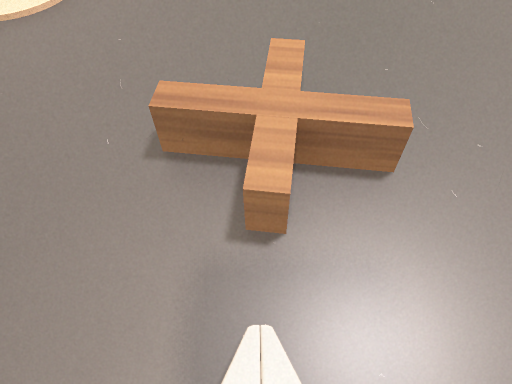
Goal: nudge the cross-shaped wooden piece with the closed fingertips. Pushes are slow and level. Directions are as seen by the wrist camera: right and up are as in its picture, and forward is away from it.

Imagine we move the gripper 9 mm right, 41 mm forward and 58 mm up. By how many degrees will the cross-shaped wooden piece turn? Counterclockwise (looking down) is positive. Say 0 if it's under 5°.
0

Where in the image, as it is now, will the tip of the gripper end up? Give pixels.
(278, 166)

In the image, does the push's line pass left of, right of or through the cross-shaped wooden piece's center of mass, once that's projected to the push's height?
Through it

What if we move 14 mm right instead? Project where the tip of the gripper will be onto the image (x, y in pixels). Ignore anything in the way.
(302, 328)
